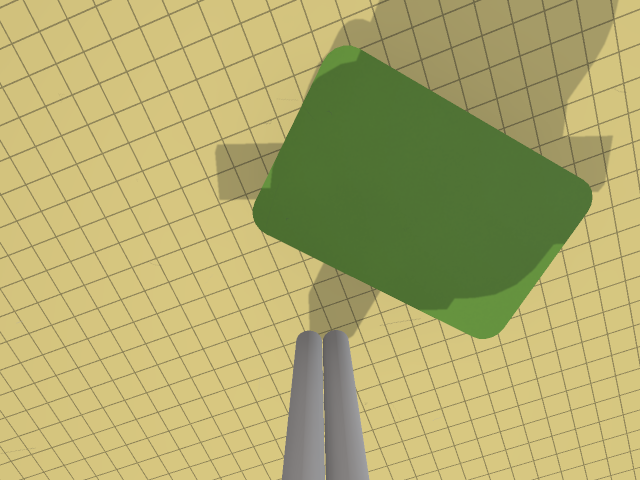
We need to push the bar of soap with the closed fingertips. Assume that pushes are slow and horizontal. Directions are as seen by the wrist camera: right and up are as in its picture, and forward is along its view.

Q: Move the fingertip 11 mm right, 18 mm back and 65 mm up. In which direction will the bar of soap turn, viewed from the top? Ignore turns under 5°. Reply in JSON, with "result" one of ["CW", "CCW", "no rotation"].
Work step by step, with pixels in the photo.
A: The push goes from (322, 358) to (359, 159).
In the photo, it goes mostly up.
The center of mass is at (411, 200). Projected to the push's height, it's at (416, 203).
The push's line passes left of the center of mass.
Pushing up, left of the center of mass, turns it clockwise.
Answer: {"result": "CW"}
